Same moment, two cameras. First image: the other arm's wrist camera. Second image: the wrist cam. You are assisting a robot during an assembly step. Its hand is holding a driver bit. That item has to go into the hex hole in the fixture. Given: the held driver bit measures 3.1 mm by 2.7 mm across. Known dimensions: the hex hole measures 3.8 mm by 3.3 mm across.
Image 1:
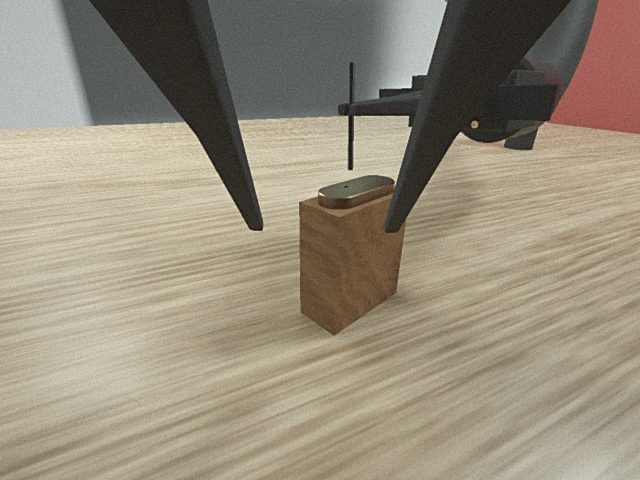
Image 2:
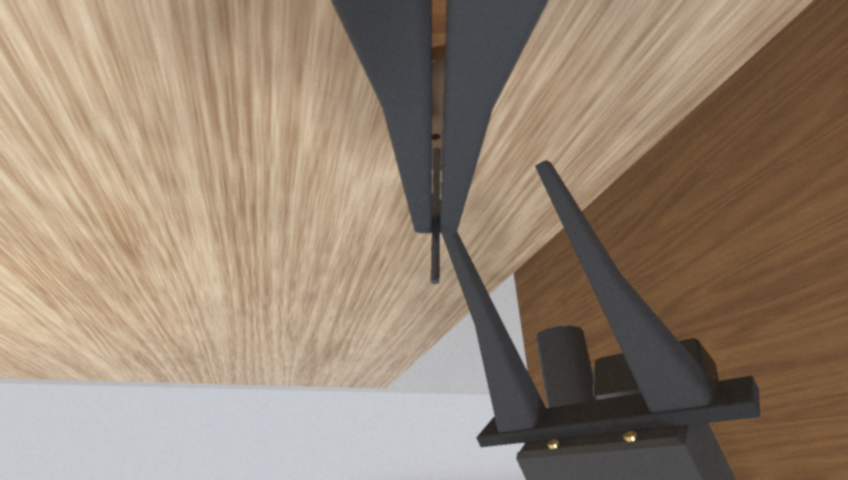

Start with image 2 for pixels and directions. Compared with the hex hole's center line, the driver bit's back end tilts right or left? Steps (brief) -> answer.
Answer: Leading end at (436, 149)
50 mm back along its center line: (435, 281)
If it were straight, that would be at (444, 281)
The difference has a component of 9.6 px left
At about 3.43 px/mm, that's 9.6 / 3.43 = 2.8 mm
Its back end leans asin(2.8 / 50) = 3° that way, so its leading end points right
So: left
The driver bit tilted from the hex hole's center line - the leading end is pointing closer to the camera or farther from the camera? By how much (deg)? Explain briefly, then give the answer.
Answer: Leading end at (436, 149)
50 mm back along its center line: (435, 281)
If it were straight, that would be at (444, 281)
The difference has a component of 0.5 px closer to the camera
At about 1.43 px/mm, that's 0.5 / 1.43 = 0.3 mm
Its back end leans asin(0.3 / 50) = 0° that way
So: 0 degrees
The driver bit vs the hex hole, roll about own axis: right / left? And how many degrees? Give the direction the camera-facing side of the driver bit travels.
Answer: Unclear from this view: probably between 24 degrees left and 15 degrees right. A closer look or another angle would help.
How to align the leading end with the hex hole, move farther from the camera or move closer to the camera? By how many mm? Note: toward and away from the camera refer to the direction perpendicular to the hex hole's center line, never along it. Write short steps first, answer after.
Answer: Image 2: leading end at (436, 149), hex hole at (435, 137)
Image 1: leading end at (350, 170), hex hole at (346, 186)
Let g be the gap along the axis, d the offset away from image 2's camera, and s the offset to the right in image 2
s ≈ 0.1 mm
In image 2 it looks 4.3 mm out along the axis: 0.73 g + 0.68 d = 4.3
In image 1 it looks 8.5 mm out along the axis: 0.96 g - 0.23 d - 0.18 s = 8.5
Solving: g = 8.3 mm, d = -2.5 mm
So: 2.5 mm farther
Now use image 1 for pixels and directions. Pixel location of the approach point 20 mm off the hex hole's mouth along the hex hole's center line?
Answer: (348, 148)
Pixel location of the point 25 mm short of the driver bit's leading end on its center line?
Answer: (351, 119)
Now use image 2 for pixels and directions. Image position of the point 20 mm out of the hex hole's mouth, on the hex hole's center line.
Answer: (438, 181)
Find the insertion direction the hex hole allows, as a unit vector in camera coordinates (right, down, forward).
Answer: [-0.04, -0.87, 0.49]
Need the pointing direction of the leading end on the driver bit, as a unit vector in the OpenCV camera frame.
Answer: [0.02, -0.87, 0.49]
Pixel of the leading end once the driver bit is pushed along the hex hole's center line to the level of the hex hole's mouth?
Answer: (435, 132)
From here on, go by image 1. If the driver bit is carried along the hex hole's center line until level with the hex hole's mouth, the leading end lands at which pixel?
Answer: (349, 185)
